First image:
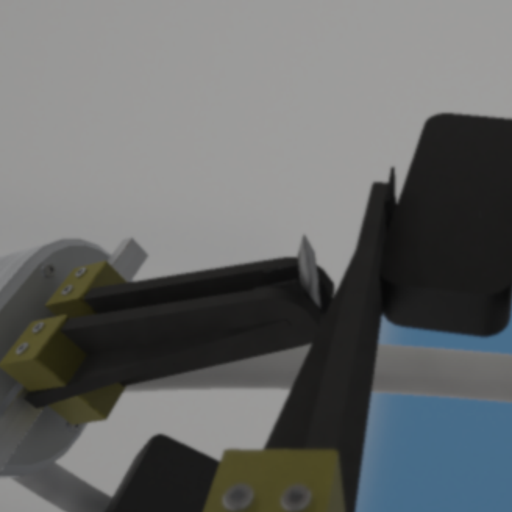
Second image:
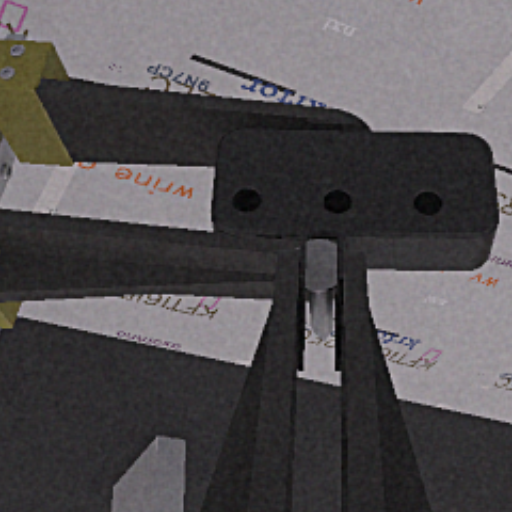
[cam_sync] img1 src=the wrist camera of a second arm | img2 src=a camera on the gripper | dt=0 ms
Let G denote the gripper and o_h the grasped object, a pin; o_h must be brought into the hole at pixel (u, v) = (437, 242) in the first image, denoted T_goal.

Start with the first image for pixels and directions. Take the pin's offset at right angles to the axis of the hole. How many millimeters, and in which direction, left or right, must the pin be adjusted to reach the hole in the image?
35.6 mm, right

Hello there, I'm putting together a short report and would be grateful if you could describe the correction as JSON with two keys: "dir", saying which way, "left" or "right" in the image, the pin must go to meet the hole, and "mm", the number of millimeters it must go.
{"dir": "right", "mm": 35.6}

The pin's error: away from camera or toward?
Away from the camera.

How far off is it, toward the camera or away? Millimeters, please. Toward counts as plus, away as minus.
-9.4 mm

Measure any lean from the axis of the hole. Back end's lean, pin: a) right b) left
b
